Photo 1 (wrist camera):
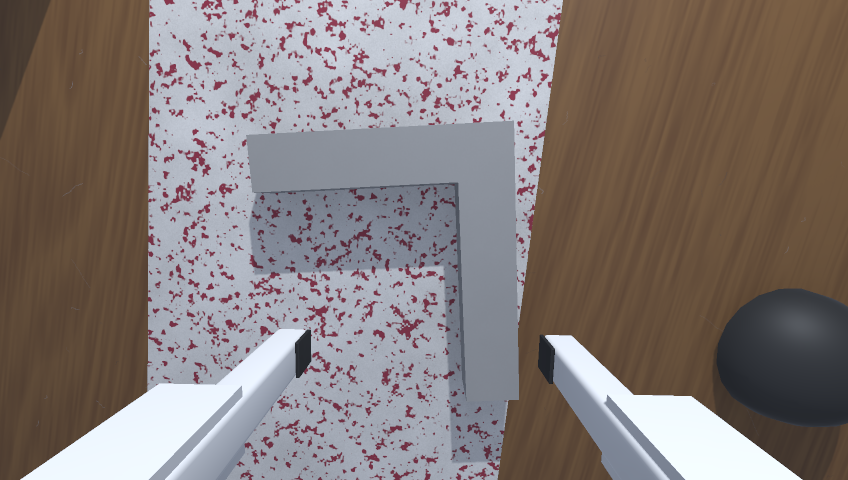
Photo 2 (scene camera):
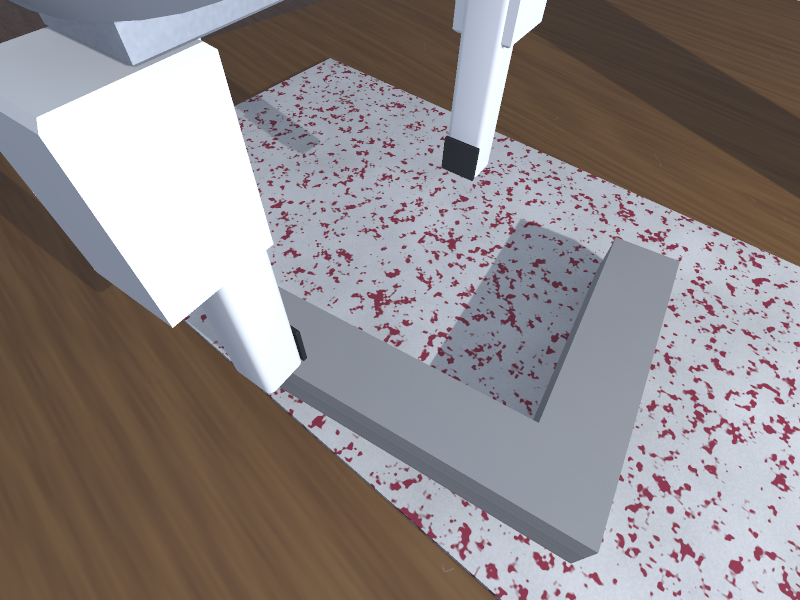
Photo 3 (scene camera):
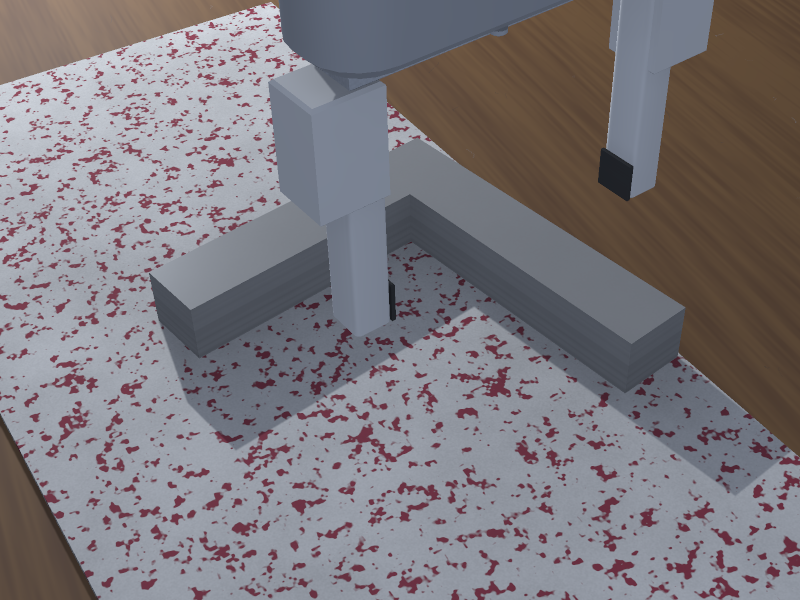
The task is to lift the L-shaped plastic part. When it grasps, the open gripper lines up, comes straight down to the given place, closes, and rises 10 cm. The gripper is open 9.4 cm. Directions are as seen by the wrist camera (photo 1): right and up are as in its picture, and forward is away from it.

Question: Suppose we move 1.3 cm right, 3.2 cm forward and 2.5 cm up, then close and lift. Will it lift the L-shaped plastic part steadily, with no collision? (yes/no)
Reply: yes
